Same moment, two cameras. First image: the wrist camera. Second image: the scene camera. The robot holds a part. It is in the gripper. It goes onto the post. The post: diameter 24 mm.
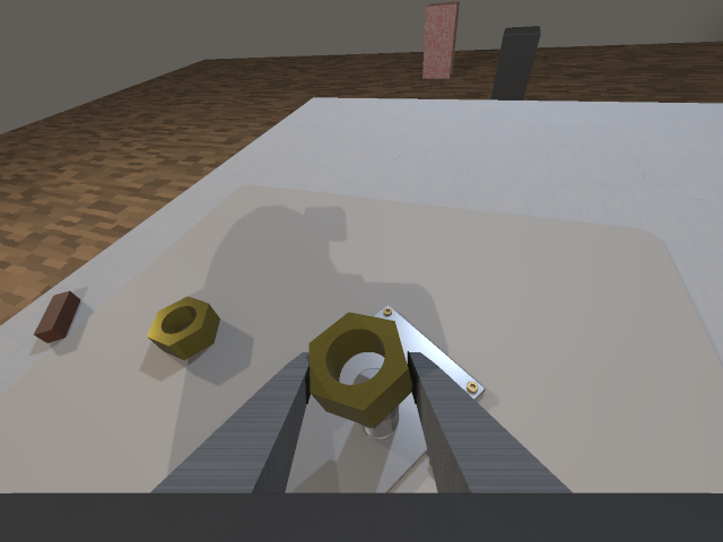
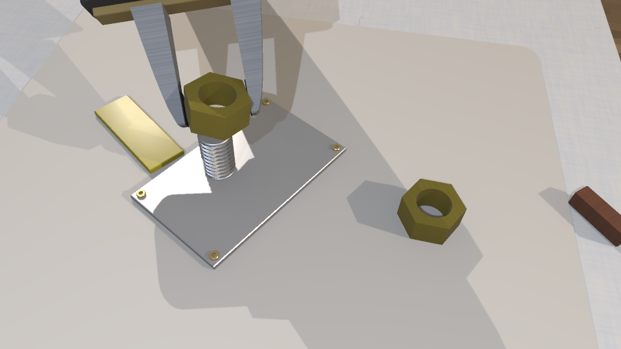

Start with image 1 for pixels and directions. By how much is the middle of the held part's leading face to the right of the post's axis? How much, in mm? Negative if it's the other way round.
-3
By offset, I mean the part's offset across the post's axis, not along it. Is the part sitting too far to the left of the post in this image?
Yes
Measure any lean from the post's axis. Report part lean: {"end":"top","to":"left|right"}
{"end":"top","to":"left"}
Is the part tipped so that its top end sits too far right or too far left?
left
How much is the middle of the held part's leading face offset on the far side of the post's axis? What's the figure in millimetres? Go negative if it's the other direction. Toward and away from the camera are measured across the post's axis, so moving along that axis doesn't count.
0
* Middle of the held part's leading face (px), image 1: [365, 376]
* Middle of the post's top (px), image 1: [374, 389]
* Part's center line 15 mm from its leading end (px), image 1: [358, 361]
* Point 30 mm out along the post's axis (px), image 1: [369, 359]
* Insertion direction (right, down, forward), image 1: [0.09, 0.69, 0.71]
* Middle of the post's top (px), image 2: [214, 132]
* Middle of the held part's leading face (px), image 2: [216, 117]
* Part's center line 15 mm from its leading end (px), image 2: [217, 100]
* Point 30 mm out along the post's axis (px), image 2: [209, 100]
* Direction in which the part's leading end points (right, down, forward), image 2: [-0.16, 0.64, 0.75]
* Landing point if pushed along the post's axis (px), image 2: [218, 132]
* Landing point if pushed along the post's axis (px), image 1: [368, 389]
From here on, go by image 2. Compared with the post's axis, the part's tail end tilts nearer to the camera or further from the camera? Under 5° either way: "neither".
neither
